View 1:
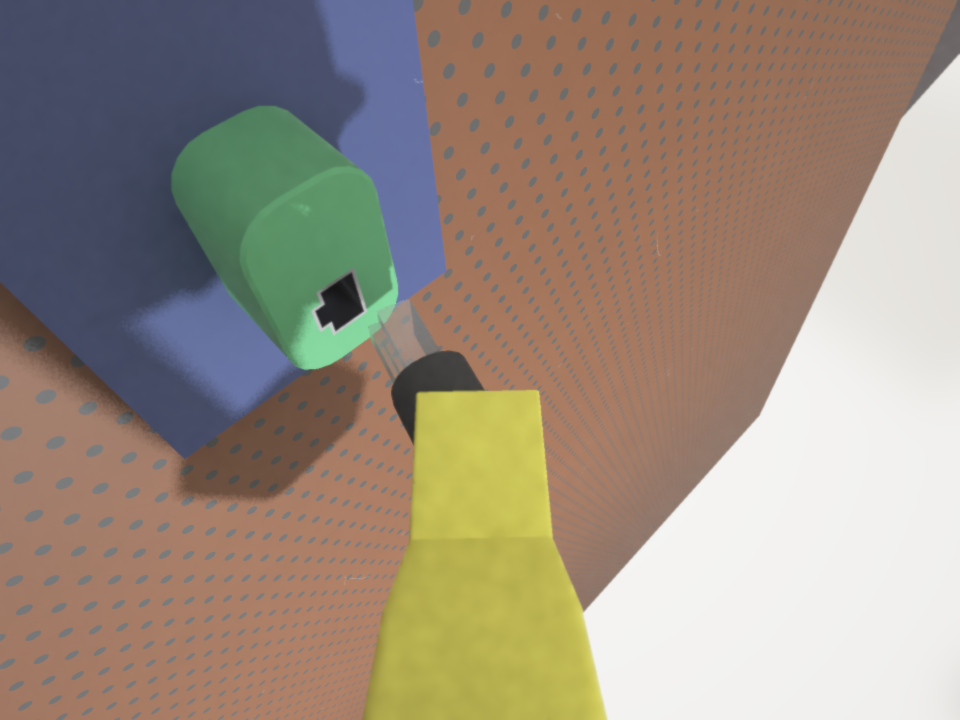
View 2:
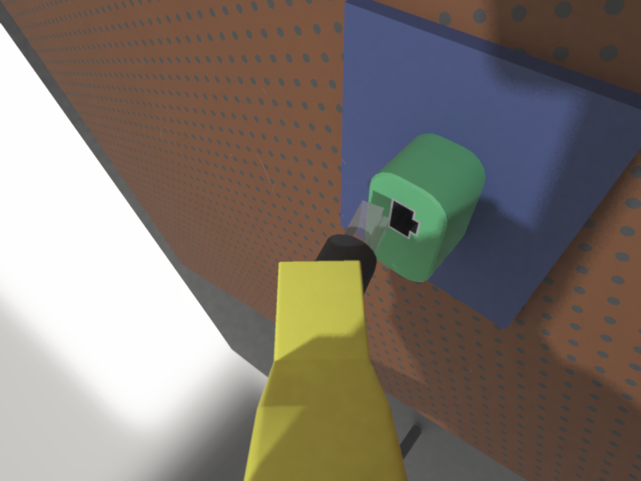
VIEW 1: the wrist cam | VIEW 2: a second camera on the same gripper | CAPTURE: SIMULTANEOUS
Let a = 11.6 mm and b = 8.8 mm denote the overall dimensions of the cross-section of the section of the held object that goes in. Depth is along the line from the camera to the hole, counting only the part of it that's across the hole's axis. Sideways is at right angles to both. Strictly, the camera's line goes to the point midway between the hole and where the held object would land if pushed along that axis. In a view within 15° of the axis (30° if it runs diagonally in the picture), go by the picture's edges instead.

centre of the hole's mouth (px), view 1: (343, 302)
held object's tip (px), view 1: (395, 322)
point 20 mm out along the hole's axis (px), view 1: (410, 366)
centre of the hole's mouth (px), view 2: (401, 219)
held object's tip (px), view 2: (371, 216)
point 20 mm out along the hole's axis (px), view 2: (360, 261)
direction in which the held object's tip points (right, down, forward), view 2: [0.42, -0.73, 0.54]
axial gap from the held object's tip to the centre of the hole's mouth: 8 mm
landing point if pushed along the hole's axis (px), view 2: (387, 201)
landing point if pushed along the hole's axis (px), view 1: (370, 299)
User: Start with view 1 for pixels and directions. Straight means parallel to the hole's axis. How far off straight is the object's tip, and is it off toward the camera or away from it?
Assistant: 5°, away from the camera
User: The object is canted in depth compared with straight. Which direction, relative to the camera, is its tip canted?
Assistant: Away from the camera
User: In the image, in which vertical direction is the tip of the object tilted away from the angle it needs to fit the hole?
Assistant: Up
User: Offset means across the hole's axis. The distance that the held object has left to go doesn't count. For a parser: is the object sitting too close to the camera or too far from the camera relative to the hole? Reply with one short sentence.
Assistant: It is too far from the camera.
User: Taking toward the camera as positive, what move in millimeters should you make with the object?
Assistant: 6 mm
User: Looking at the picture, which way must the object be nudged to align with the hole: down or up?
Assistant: Down
